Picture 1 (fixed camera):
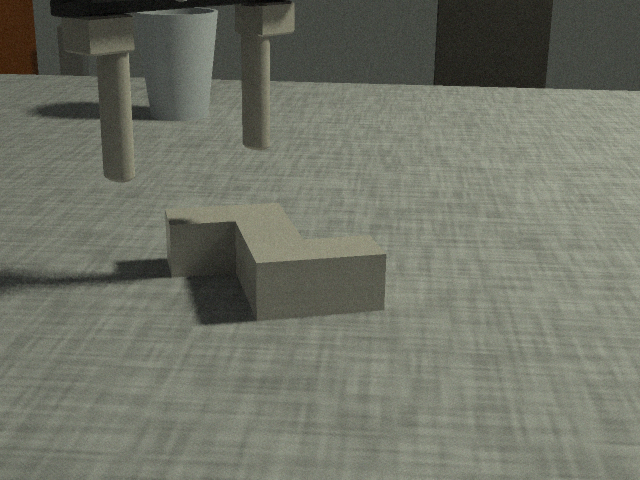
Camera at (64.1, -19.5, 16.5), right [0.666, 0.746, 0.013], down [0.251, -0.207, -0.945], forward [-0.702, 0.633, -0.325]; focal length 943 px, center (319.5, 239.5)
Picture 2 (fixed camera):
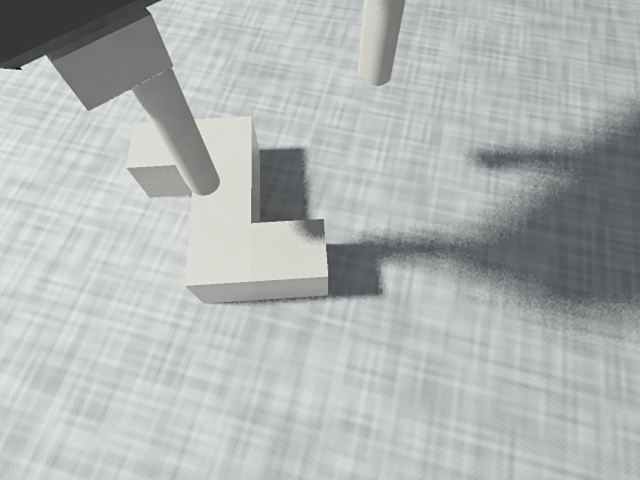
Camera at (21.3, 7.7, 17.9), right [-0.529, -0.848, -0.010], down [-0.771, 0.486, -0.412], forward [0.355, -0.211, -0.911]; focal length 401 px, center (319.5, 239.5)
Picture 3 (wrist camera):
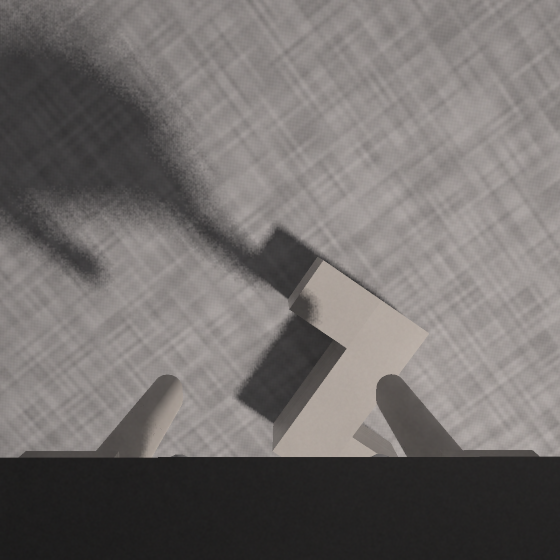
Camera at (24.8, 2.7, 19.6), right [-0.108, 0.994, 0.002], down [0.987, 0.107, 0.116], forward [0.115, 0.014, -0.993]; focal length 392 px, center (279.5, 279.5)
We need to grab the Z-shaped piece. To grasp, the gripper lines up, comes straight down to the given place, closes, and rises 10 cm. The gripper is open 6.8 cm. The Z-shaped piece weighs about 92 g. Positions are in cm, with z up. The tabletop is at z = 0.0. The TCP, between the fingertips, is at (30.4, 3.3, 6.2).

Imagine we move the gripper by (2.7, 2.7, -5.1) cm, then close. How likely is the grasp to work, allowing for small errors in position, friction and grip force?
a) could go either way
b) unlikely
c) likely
c

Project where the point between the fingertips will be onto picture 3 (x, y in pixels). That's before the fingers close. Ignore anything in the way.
(327, 408)

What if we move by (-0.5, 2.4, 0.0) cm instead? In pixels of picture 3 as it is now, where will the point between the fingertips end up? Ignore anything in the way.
(348, 384)

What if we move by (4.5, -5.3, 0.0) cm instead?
(121, 494)

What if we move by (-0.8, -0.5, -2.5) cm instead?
(270, 348)
